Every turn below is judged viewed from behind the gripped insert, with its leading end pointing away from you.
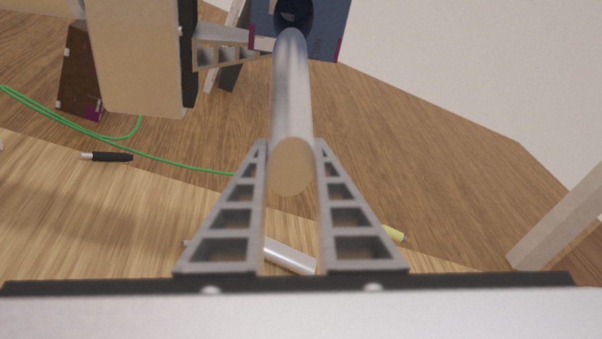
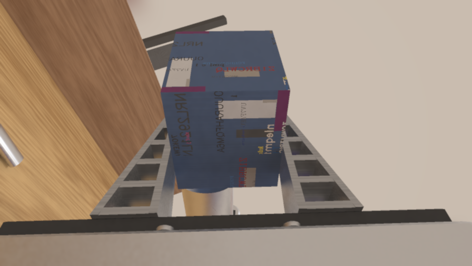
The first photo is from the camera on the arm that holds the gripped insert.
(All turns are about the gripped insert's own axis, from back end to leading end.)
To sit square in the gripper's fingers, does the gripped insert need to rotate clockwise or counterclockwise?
Counterclockwise

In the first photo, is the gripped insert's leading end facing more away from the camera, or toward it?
Away
